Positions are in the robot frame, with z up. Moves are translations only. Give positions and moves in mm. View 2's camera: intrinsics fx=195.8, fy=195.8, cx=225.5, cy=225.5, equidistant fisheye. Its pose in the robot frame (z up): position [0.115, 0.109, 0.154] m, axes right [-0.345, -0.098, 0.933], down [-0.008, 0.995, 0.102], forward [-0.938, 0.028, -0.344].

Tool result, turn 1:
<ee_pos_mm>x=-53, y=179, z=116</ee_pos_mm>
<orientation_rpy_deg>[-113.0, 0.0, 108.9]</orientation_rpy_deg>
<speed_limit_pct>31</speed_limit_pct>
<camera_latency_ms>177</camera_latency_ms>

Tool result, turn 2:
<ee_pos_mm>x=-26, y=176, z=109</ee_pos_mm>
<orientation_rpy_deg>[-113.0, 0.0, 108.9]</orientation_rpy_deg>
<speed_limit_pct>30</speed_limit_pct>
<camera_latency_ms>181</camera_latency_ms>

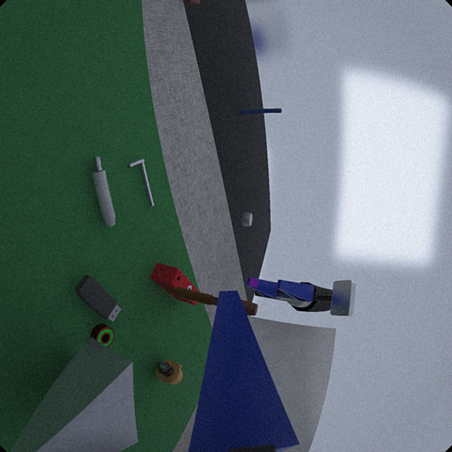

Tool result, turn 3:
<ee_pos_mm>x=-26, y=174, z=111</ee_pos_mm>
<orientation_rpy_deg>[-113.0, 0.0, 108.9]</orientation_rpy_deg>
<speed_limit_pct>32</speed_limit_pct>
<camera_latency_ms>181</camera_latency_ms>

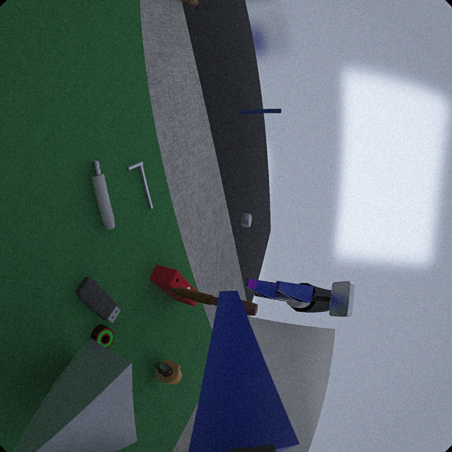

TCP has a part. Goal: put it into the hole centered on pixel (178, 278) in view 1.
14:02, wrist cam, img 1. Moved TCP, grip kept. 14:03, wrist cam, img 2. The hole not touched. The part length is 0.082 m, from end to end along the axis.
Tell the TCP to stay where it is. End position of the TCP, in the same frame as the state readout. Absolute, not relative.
x=-26, y=174, z=111
